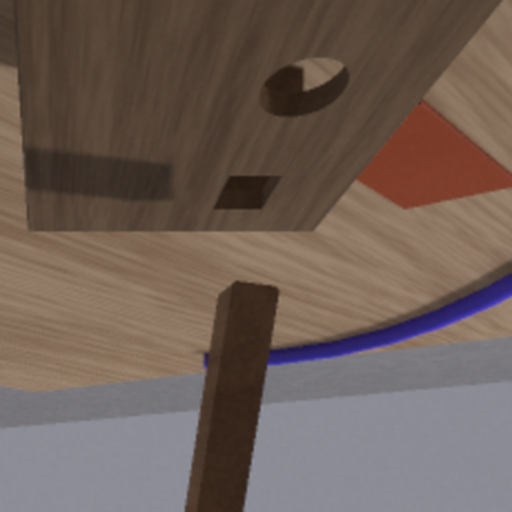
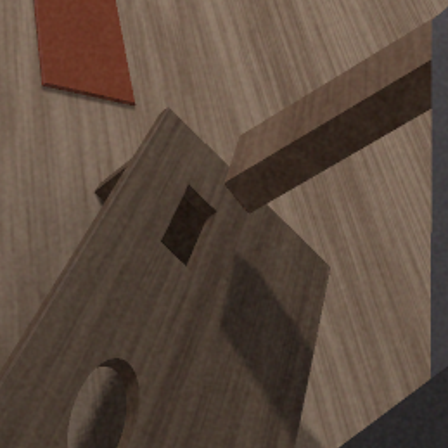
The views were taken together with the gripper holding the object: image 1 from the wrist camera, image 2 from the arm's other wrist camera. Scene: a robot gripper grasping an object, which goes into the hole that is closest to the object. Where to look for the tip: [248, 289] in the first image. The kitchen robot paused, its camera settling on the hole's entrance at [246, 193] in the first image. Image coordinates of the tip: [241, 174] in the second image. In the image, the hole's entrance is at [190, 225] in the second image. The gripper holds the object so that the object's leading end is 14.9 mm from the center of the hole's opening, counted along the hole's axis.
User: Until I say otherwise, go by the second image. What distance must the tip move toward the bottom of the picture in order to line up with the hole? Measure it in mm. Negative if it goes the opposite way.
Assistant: 2
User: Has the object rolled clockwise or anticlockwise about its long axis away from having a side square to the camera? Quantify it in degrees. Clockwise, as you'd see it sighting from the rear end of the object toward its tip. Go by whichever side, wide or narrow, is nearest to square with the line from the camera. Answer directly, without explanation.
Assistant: anticlockwise, 24 deg
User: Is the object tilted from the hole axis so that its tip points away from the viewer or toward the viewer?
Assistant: toward
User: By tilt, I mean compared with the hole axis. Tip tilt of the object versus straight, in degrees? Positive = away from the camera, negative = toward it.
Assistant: -9°
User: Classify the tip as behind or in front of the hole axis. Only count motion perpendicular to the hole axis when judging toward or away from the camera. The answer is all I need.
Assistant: behind
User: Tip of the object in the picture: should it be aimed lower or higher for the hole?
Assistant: lower
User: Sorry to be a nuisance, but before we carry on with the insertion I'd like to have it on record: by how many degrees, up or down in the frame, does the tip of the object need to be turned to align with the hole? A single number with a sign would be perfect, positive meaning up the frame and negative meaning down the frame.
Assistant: -5°
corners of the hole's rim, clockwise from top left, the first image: [229, 175], [282, 175], [261, 209], [213, 208]
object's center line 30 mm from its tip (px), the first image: [219, 466]
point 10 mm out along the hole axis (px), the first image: [245, 254]
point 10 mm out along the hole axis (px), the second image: [224, 201]
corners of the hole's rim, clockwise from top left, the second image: [188, 184], [216, 211], [191, 271], [160, 241]
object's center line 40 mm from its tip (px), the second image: [414, 71]
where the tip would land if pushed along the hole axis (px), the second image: [191, 210]
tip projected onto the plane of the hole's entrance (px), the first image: [249, 199]
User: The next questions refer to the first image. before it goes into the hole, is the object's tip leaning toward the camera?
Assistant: yes
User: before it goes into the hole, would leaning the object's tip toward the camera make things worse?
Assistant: yes
